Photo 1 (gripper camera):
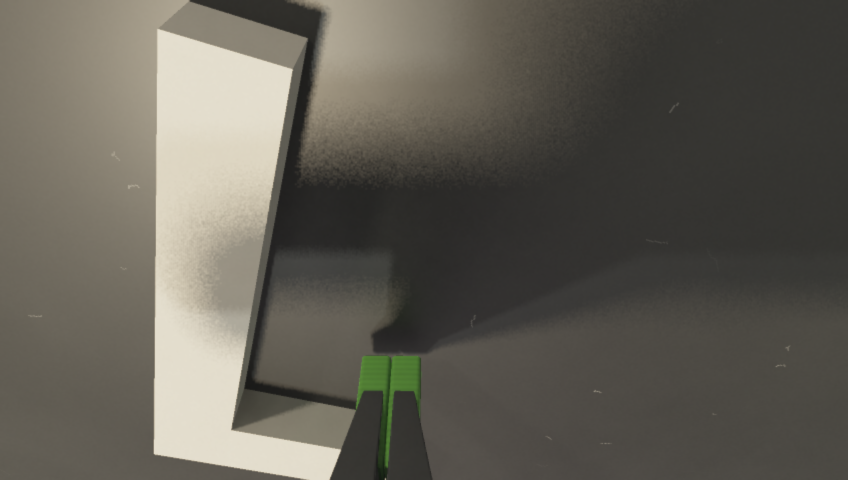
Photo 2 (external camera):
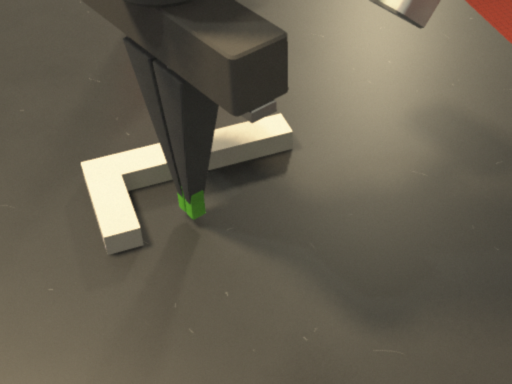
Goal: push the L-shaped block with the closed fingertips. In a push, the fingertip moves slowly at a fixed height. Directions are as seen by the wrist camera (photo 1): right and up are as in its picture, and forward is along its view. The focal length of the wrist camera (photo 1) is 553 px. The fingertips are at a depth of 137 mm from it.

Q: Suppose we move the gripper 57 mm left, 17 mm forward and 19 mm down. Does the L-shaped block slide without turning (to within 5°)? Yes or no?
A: No

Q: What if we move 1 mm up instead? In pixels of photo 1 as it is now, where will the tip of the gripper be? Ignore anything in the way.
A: (392, 361)

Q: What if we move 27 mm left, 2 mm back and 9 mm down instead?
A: (282, 406)
